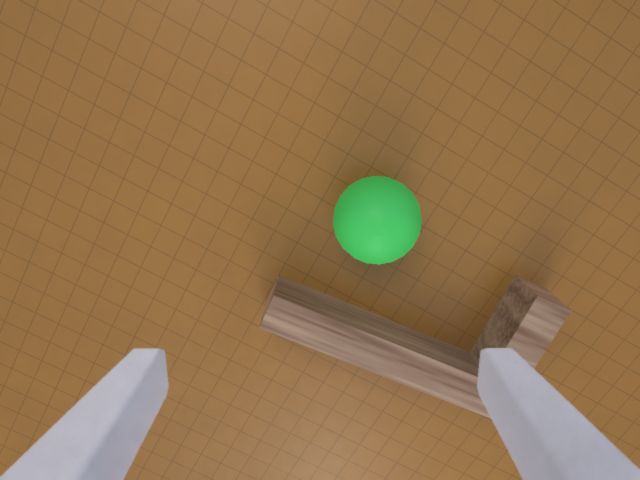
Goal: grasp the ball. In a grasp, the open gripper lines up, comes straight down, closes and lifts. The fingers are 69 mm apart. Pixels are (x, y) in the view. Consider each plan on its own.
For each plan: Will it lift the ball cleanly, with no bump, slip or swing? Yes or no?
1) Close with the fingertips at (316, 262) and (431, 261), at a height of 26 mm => No
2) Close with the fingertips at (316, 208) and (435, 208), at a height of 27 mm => Yes
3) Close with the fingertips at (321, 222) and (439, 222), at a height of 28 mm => Yes
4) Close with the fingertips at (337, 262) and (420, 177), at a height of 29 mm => Yes
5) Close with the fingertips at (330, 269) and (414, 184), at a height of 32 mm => Yes
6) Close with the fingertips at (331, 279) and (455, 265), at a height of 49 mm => No
